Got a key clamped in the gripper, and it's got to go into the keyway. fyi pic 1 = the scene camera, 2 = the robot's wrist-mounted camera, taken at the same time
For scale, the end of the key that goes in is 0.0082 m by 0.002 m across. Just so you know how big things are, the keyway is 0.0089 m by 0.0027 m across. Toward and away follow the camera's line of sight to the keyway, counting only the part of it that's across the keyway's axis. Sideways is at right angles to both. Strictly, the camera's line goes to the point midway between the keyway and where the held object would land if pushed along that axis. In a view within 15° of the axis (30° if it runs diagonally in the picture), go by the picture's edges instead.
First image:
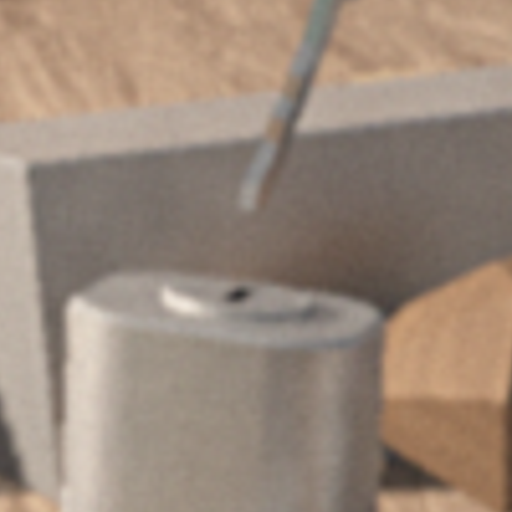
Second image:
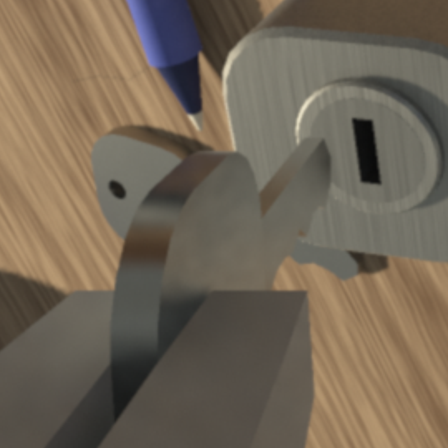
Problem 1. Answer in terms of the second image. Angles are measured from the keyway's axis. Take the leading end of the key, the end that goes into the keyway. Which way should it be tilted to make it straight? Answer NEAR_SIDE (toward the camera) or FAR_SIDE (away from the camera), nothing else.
NEAR_SIDE

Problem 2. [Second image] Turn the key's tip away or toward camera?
toward

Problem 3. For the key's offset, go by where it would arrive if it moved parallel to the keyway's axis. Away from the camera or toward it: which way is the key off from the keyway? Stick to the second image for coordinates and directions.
toward

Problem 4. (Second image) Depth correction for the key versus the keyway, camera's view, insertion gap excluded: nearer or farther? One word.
farther

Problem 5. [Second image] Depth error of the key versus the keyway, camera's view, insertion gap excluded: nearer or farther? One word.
nearer

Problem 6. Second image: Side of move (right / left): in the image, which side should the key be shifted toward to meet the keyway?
Right

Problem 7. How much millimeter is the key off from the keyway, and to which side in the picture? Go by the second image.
2.9 mm to the left

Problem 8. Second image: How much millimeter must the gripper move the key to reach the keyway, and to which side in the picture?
2.9 mm to the right
